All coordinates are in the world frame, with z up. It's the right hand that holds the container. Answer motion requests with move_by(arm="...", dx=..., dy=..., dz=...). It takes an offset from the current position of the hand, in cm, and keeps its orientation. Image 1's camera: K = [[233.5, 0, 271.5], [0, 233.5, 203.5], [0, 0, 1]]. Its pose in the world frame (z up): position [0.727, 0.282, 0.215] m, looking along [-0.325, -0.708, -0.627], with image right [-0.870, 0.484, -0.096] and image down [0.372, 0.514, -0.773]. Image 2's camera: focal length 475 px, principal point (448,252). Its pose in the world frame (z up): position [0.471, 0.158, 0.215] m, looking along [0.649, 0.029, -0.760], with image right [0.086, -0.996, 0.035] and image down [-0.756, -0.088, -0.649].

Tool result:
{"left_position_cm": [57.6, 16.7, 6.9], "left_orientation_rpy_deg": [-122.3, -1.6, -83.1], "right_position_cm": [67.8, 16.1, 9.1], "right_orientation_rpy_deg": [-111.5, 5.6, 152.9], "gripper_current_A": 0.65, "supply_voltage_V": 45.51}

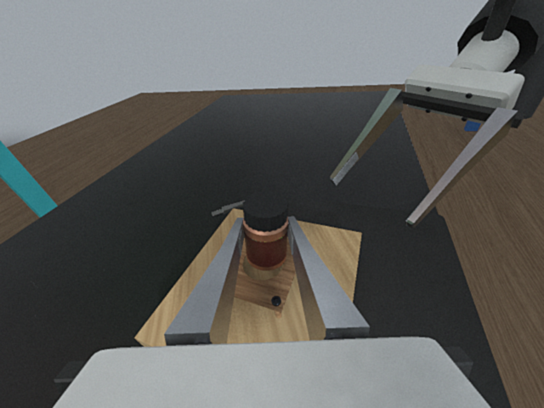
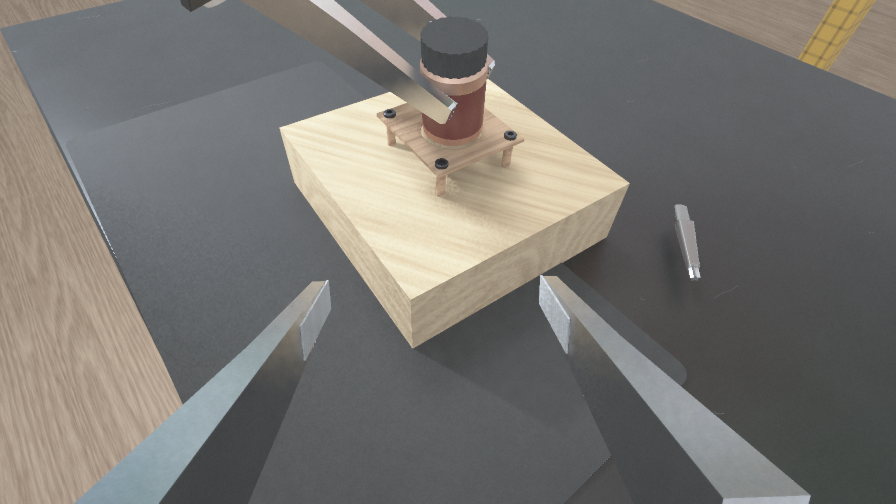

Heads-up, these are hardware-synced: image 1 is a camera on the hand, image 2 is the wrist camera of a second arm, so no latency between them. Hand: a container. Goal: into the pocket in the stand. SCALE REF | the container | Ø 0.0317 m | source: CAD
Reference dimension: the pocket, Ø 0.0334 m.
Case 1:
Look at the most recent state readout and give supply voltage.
45.51 V

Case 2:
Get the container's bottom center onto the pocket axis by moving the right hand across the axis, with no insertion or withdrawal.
move_by(arm="right", dx=0.4, dy=0.1, dz=0.0)

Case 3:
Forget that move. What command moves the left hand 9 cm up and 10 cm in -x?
move_by(arm="left", dx=-10.0, dy=0.0, dz=9.0)
